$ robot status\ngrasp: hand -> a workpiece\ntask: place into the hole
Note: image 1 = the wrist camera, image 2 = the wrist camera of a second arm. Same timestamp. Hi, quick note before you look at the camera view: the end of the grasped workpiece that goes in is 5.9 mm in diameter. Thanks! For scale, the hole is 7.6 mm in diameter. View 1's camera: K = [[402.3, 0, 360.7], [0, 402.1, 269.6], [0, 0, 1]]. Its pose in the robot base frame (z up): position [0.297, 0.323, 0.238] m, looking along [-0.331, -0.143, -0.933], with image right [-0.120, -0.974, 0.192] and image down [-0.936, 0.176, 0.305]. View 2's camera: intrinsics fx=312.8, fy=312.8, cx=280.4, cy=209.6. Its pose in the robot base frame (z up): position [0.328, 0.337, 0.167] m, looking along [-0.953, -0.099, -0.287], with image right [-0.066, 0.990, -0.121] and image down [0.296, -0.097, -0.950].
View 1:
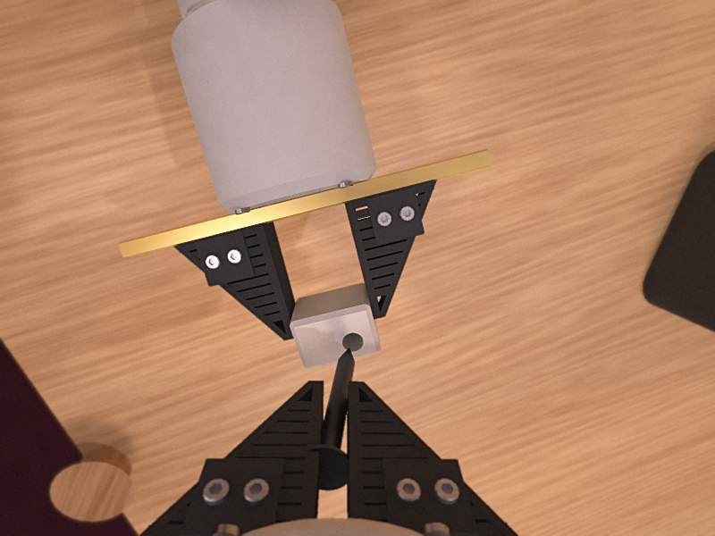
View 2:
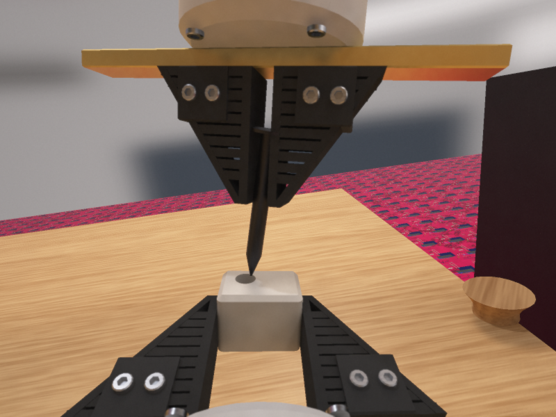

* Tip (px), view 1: (349, 349)
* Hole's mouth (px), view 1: (352, 342)
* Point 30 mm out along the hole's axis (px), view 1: (355, 395)
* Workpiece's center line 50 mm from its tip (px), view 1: (327, 454)
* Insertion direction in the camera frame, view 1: [-0.04, -0.34, 0.94]
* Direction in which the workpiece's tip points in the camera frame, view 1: [0.08, -0.33, 0.94]
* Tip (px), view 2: (251, 275)
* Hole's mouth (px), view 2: (245, 278)
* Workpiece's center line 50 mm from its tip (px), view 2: (268, 143)
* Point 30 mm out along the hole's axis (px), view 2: (245, 201)
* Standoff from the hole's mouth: 0.2 mm
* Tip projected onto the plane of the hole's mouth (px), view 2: (251, 275)
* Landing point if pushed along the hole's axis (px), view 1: (349, 348)
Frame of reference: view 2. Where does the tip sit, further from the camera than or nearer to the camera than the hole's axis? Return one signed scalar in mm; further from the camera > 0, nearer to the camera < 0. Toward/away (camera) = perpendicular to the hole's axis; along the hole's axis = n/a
2.2
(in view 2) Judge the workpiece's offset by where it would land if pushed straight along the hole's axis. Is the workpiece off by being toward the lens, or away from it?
Away from the lens, 2.2 mm.
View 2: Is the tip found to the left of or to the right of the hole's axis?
Right
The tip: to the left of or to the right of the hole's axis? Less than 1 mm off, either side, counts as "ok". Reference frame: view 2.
Right
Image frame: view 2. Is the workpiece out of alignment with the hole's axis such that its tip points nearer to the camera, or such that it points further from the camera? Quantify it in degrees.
Further, 2.4°
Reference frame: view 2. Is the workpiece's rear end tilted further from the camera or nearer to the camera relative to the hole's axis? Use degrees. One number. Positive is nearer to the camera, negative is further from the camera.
2.4
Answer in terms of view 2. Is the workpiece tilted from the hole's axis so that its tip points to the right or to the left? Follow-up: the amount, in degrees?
Left, 6.3°
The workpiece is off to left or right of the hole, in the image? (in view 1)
Left
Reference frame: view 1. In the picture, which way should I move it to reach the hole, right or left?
right
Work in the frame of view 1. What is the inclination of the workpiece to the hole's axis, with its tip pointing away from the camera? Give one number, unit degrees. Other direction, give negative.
0.7
